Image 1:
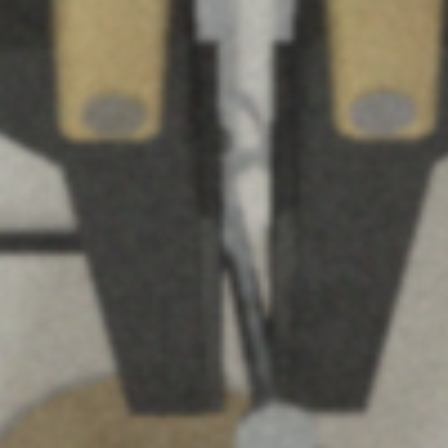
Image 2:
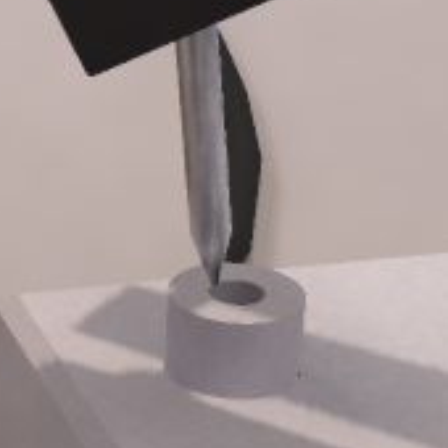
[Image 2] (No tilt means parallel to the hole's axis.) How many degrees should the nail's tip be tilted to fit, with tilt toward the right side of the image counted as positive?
-7°
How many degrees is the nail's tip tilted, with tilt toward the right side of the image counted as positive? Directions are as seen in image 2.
7°
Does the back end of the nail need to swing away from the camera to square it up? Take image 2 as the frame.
Yes
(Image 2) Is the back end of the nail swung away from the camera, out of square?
No
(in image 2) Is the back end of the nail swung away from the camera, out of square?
No
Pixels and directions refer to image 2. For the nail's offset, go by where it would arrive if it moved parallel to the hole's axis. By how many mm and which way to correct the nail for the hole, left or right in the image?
1.8 mm right
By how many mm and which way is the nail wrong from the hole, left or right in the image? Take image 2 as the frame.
1.8 mm left
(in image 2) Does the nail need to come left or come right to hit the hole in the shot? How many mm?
Right, 1.8 mm
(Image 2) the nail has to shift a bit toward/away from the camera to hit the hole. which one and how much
toward, 0.8 mm
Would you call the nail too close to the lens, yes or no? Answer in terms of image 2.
No
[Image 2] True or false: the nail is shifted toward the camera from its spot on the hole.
False
